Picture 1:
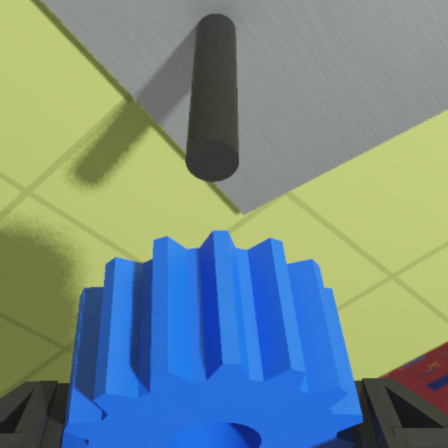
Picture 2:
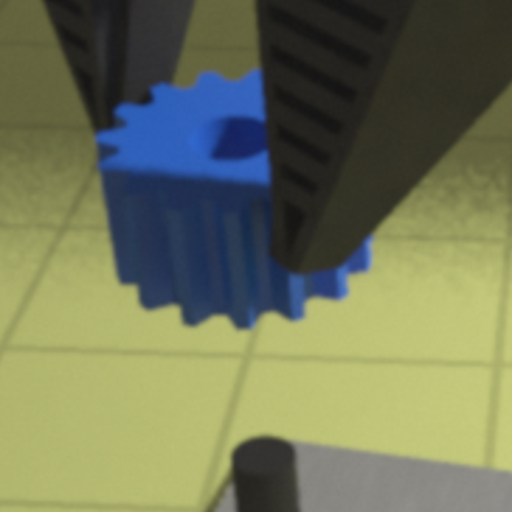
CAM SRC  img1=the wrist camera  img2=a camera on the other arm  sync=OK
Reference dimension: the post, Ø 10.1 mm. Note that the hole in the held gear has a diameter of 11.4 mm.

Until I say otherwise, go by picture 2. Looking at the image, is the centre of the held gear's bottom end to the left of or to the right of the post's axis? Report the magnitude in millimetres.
0.1 mm left

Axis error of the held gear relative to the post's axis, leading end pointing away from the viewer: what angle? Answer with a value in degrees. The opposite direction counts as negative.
+5
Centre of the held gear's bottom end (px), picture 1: (207, 316)
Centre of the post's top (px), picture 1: (212, 161)
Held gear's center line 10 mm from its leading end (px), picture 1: (211, 380)
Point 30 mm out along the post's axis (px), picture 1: (208, 285)
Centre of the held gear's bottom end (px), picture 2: (244, 251)
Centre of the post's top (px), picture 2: (263, 454)
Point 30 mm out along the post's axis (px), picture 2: (248, 286)
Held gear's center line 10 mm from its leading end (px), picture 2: (238, 191)
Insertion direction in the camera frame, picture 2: [0.00, 0.80, 0.59]
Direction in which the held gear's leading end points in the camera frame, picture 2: [0.00, 0.74, 0.67]
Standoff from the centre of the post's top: 35.6 mm
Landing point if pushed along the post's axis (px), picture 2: (262, 454)
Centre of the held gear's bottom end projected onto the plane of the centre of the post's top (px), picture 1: (212, 161)

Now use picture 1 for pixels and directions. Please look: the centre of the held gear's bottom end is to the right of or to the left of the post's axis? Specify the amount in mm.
0.0 mm
